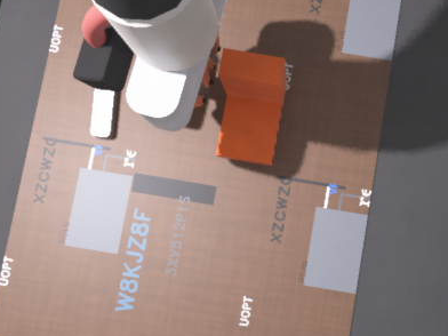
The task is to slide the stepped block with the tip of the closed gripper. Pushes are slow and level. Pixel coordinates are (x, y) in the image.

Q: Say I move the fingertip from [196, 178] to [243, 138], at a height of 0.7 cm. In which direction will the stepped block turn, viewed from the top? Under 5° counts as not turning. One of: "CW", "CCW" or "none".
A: CCW
